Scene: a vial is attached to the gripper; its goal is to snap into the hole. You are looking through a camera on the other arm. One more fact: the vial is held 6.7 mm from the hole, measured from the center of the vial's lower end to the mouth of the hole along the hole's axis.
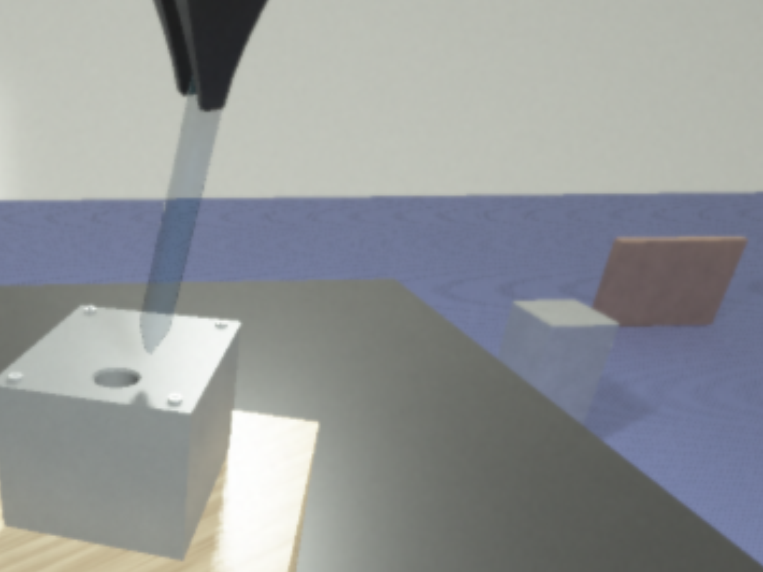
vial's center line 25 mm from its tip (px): [168, 263]
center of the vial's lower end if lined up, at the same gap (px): [115, 354]
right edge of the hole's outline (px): [138, 377]
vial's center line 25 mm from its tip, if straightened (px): [150, 260]
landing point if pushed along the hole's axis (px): [148, 374]
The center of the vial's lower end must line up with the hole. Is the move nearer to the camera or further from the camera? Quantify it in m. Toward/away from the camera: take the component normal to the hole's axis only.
0.0021 m nearer
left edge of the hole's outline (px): [94, 377]
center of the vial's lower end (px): [148, 351]
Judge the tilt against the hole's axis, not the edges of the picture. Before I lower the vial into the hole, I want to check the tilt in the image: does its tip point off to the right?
No
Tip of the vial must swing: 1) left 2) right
2
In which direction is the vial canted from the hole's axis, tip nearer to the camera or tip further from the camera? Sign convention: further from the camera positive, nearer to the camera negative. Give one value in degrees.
+2
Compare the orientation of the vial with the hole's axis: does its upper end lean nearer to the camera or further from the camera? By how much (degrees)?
2° nearer
